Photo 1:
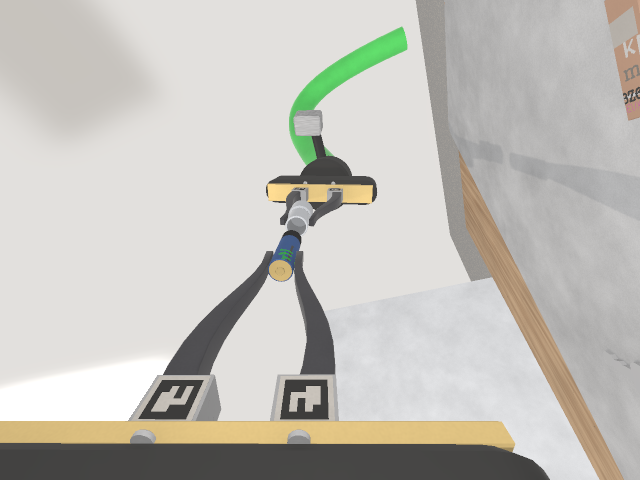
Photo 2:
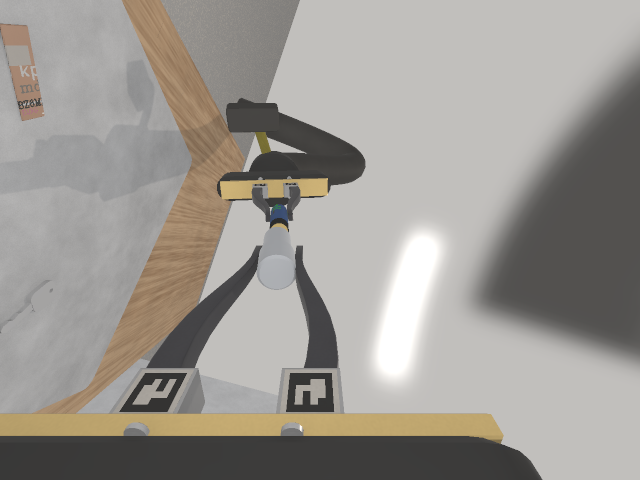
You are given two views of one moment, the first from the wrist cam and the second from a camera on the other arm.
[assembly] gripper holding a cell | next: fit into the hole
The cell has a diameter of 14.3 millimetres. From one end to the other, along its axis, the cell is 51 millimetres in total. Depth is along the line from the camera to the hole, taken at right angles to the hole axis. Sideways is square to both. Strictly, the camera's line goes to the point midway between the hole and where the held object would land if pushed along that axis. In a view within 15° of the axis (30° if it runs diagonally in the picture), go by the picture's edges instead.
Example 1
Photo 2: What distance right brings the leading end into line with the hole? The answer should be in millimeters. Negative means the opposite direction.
-1

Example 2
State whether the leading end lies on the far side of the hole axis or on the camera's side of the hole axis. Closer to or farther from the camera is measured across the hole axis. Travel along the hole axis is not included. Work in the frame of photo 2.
far side
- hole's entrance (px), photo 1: (296,226)
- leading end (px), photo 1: (291,239)
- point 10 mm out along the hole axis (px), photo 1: (294,230)
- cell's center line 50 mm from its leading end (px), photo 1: (280,270)
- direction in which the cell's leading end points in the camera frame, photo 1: [0.05, -0.36, 0.93]
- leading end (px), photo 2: (279,231)
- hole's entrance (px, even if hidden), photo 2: (277,239)
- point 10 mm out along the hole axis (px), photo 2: (277,233)
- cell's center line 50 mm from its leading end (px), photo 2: (279,211)
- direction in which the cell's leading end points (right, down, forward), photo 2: [0.11, 0.38, -0.92]
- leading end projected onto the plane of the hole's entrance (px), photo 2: (279,242)
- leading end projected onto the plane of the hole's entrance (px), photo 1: (295,230)
